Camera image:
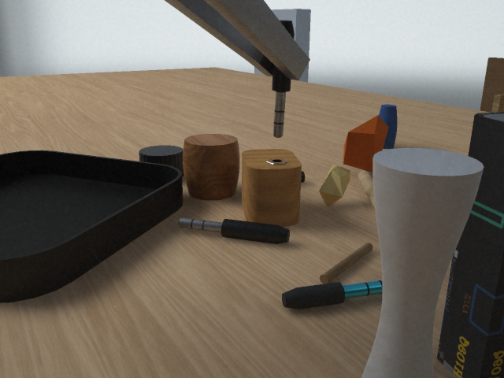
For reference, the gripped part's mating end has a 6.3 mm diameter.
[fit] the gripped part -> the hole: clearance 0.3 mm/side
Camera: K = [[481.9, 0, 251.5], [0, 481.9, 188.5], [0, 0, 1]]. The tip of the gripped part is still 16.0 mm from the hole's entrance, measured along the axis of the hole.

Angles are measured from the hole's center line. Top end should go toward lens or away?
away

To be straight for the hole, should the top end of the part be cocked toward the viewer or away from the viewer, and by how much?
Away from the viewer, 4°

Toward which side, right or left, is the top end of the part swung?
right

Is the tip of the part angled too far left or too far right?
Too far left

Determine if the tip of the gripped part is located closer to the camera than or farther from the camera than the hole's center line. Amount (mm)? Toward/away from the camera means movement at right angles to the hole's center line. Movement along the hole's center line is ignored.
Unclear from this view: somewhere between 7.0 mm closer and 4.0 mm farther. A closer look or another angle would help.
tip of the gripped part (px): [277, 136]
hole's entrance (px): [277, 160]
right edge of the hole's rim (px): [282, 161]
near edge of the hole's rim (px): [277, 162]
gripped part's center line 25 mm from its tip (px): [280, 98]
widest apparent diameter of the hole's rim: 11 px
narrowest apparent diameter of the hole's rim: 3 px
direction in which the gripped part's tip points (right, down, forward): [-0.04, 0.92, 0.40]
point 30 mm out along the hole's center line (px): [278, 115]
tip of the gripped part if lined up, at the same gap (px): [277, 136]
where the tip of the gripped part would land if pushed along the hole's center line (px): [277, 160]
